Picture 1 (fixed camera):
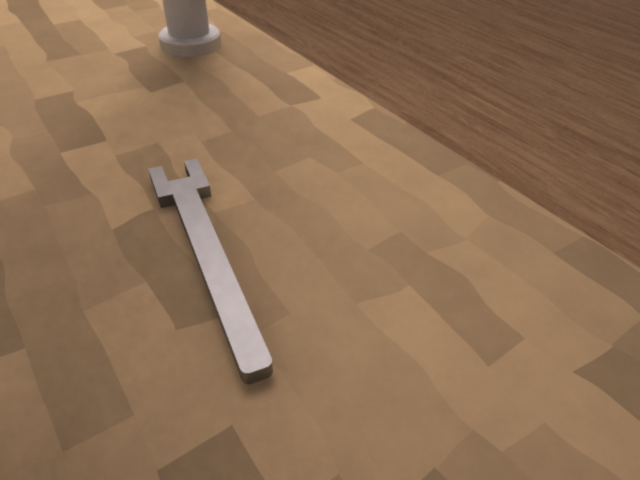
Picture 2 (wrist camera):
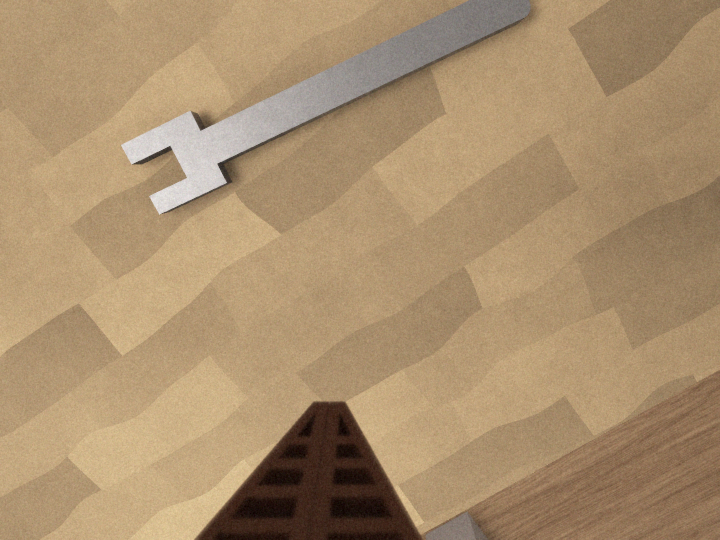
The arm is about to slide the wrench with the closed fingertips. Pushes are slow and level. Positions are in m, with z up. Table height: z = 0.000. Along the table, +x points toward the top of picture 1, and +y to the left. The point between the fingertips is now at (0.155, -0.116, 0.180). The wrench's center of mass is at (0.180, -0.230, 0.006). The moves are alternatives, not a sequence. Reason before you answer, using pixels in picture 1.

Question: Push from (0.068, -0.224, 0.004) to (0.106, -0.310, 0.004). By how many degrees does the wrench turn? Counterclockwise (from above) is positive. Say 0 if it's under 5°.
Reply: Center of mass: (204, 242)
Path: (168, 351) to (294, 310)
Looking along the push, its line passes 0.100 m right of the center of mass.
Pushing on the right turns it counterclockwise.
Answer: 21

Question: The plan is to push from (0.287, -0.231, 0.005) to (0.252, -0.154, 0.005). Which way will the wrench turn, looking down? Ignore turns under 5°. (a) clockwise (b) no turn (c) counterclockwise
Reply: Center of mass: (204, 242)
Path: (222, 172) to (136, 191)
Looking along the push, its line passes 0.098 m right of the center of mass.
Pushing on the right turns it counterclockwise.
Answer: c

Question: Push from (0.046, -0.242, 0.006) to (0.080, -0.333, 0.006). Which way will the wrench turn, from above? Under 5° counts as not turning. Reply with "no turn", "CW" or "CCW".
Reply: Center of mass: (204, 242)
Path: (188, 377) to (325, 337)
Looking along the push, its line passes 0.129 m right of the center of mass.
Pushing on the right turns it counterclockwise.
Answer: CCW

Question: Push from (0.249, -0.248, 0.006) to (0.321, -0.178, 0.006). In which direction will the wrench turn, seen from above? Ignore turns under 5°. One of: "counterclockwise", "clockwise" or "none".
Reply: Center of mass: (204, 242)
Path: (234, 194) to (177, 151)
Looking along the push, its line passes 0.060 m right of the center of mass.
The fingertip meets that side 70° from head-on, so it slides along it, and the force ends up near the center of mass.
Answer: none

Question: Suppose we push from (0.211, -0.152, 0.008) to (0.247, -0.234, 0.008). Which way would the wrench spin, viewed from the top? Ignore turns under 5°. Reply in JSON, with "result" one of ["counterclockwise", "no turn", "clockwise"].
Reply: Center of mass: (204, 242)
Path: (122, 216) to (219, 194)
Looking along the push, its line passes 0.060 m left of the center of mass.
Pushing on the left turns it clockwise.
Answer: {"result": "clockwise"}

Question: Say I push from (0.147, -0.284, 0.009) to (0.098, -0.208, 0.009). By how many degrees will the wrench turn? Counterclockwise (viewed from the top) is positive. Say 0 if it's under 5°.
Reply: Center of mass: (204, 242)
Path: (263, 267) to (155, 313)
Looking along the push, its line passes 0.056 m left of the center of mass.
Pushing on the left turns it clockwise.
Answer: -27

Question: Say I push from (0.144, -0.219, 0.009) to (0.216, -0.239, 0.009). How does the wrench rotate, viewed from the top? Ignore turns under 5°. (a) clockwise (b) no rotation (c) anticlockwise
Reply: Center of mass: (204, 242)
Path: (181, 269) to (220, 213)
Looking along the push, its line passes 0.001 m left of the center of mass.
That leaves almost no lever to turn it.
Answer: b

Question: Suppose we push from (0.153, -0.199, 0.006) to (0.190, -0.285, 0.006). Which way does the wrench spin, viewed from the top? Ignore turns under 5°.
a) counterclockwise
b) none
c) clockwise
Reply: Center of mass: (204, 242)
Path: (160, 264) to (268, 235)
Looking along the push, its line passes 0.012 m right of the center of mass.
Pushing on the right turns it counterclockwise.
Answer: a
